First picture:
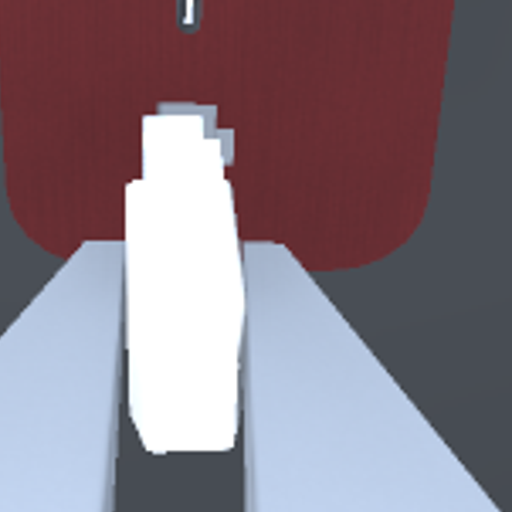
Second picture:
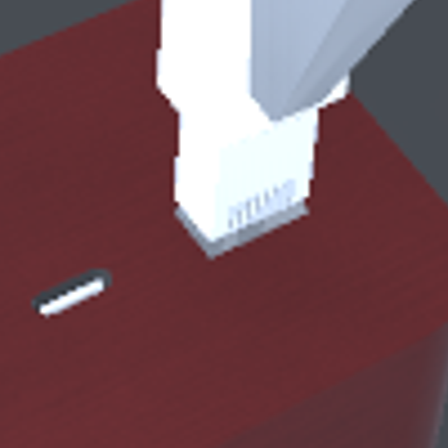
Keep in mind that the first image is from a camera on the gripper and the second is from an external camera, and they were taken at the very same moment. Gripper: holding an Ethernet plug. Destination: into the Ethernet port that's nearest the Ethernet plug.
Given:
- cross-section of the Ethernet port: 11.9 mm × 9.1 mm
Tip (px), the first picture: [171, 155]
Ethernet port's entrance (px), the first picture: [186, 145]
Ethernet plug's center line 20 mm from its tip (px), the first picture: [179, 264]
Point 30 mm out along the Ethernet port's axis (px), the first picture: [183, 306]
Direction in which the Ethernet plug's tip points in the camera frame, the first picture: [-0.07, -0.57, 0.82]
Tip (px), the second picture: [241, 199]
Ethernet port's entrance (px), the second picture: [241, 211]
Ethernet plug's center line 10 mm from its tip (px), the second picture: [248, 127]
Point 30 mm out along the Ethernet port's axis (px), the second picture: [270, 5]
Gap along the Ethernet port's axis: 0.47 cm
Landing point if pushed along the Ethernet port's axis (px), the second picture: [237, 229]
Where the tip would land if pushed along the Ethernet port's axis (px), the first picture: [172, 134]
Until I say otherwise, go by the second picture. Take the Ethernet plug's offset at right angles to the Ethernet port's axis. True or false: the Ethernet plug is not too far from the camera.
True
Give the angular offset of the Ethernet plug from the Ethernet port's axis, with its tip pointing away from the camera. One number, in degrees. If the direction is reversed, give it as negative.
-4
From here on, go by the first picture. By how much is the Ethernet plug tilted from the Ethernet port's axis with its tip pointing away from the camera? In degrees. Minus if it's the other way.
-1
